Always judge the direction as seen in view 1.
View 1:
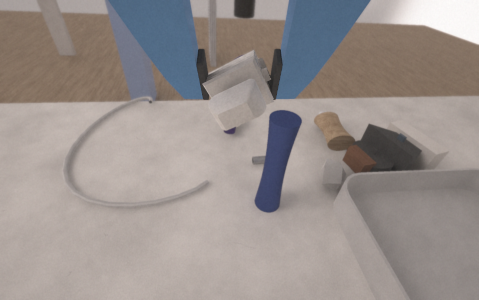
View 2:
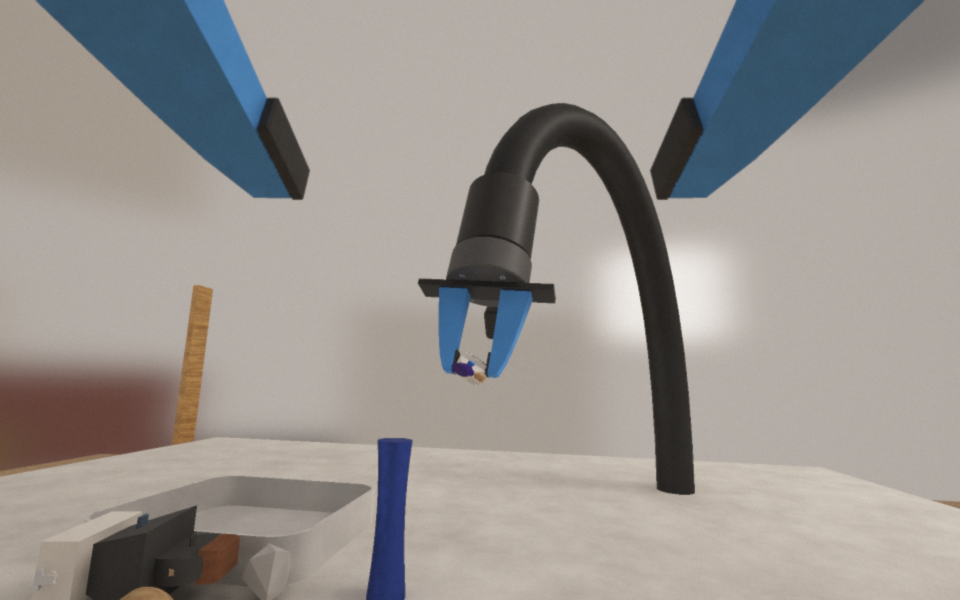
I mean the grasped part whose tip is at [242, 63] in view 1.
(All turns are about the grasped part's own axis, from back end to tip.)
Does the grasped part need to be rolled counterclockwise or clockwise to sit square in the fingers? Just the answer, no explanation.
Clockwise
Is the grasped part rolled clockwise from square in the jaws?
No
